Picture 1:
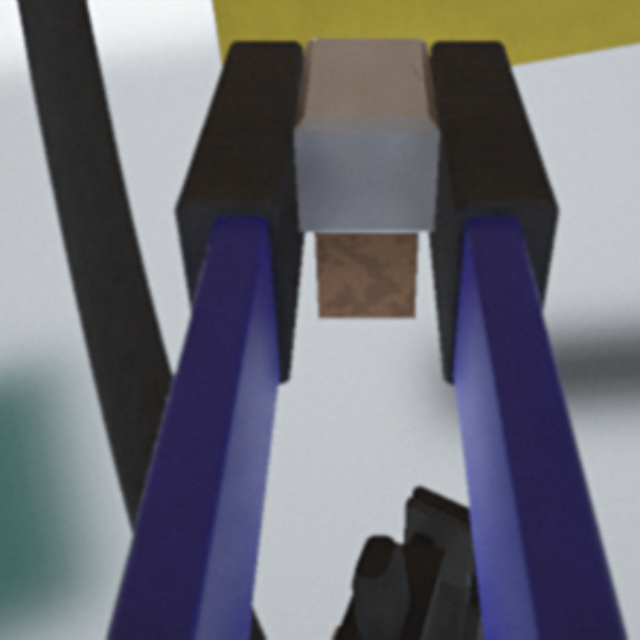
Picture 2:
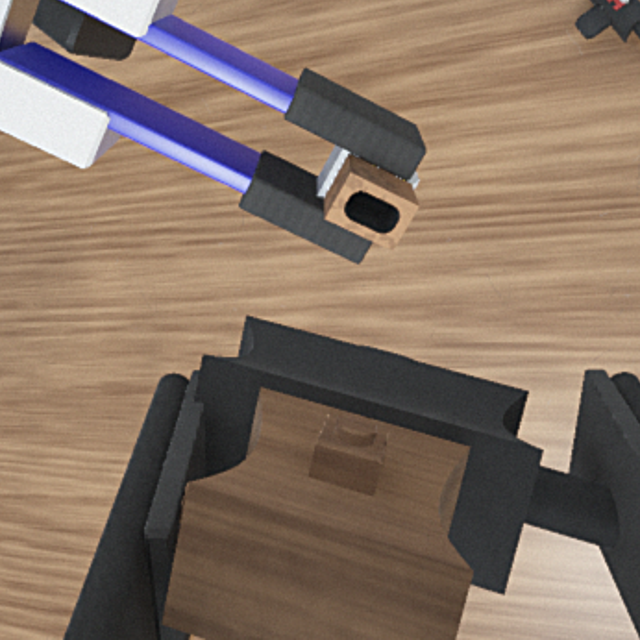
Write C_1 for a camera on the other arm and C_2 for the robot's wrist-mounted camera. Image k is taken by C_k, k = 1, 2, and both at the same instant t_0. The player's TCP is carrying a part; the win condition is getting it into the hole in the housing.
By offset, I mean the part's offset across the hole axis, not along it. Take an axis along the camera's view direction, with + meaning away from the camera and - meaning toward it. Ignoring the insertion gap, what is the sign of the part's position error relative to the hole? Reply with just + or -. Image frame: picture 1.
-

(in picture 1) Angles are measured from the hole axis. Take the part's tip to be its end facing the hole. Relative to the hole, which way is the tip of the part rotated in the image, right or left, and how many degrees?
Left, 8 degrees

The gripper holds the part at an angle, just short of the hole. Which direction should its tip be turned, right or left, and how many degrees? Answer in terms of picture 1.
Right, 8 degrees

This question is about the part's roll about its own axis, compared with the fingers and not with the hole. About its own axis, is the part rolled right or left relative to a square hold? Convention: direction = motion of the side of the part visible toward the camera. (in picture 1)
Right

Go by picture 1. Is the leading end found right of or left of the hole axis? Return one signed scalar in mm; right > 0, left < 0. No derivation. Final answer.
+1.6

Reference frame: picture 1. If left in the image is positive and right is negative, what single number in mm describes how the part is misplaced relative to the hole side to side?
-1.6 mm

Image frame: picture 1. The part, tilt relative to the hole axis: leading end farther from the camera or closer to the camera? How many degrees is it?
17° farther

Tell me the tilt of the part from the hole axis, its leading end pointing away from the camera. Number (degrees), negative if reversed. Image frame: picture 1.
+17

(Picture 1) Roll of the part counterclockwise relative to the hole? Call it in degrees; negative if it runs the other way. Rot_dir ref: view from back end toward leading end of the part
+17
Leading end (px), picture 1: (375, 555)
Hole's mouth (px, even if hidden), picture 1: (366, 270)
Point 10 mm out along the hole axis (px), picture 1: (366, 322)
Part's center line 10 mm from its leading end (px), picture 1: (382, 599)
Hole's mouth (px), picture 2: (372, 212)
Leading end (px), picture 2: (382, 370)
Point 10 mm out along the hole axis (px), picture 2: (375, 230)
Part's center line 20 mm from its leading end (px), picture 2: (361, 435)
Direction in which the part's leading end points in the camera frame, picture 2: [0.18, -0.11, 0.98]
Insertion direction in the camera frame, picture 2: [-0.01, -0.36, 0.93]
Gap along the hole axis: 64.9 mm
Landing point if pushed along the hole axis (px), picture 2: (360, 199)
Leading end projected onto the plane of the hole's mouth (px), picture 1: (378, 291)

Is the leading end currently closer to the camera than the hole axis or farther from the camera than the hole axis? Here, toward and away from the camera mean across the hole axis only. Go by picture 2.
Closer
